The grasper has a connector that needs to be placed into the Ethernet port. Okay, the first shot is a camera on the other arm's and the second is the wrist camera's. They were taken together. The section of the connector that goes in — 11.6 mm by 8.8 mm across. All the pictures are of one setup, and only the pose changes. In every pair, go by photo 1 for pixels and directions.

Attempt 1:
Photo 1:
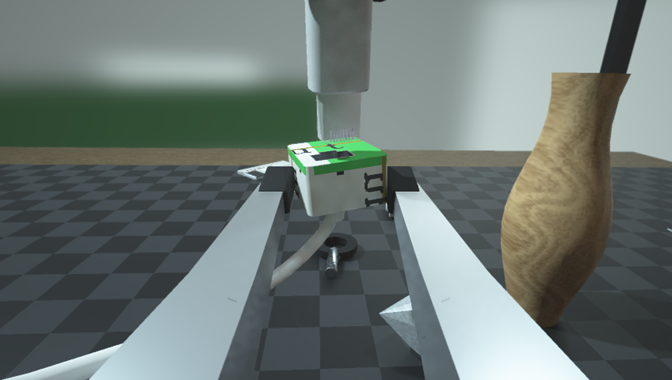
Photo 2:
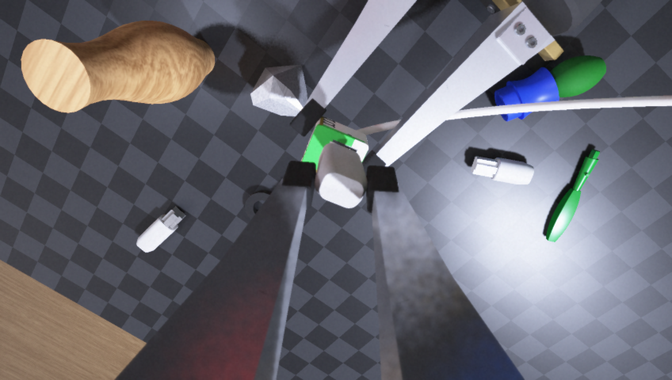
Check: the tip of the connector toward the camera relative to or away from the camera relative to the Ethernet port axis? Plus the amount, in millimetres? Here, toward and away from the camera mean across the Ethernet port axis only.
0.4 mm toward
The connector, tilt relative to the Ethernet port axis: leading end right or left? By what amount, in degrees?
3.3° left
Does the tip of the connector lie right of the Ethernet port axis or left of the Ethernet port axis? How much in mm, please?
2.3 mm right

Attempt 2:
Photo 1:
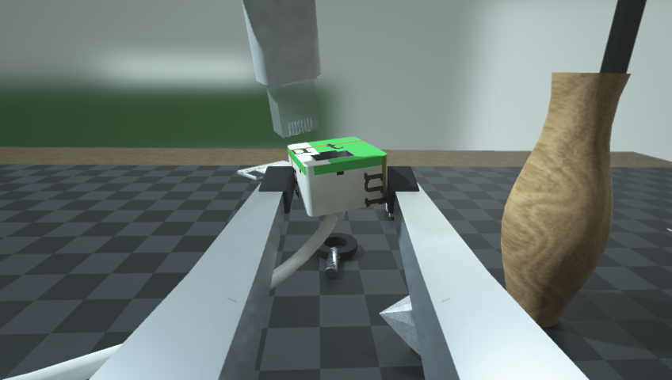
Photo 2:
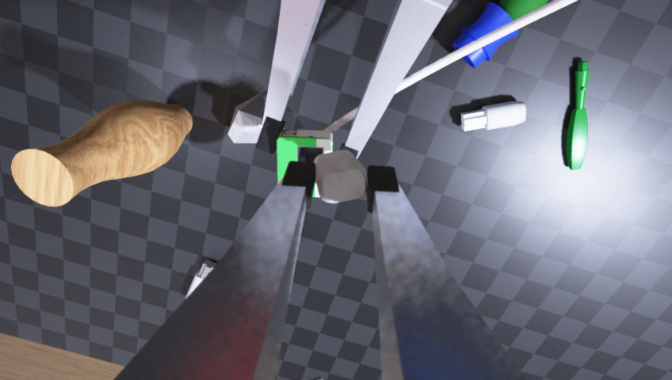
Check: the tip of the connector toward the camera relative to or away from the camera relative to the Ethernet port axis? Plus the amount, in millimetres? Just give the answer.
3.3 mm toward
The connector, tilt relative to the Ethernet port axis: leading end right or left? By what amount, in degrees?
1.1° right
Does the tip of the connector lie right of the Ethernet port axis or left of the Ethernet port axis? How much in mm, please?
10.3 mm left

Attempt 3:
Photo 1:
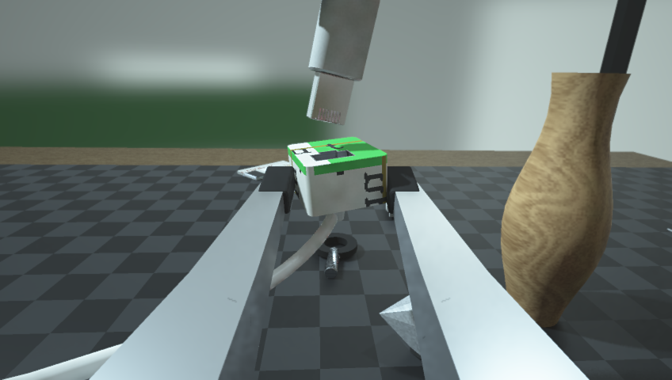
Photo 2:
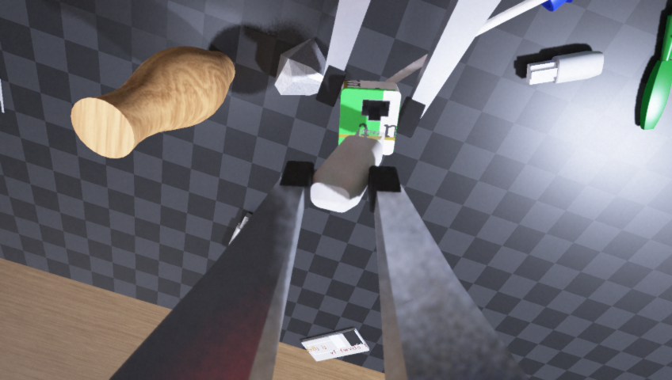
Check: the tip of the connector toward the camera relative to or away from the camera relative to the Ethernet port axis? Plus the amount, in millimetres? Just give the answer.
10.2 mm away
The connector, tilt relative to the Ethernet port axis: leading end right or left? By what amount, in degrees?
16.3° left
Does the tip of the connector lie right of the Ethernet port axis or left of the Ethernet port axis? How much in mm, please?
1.5 mm left
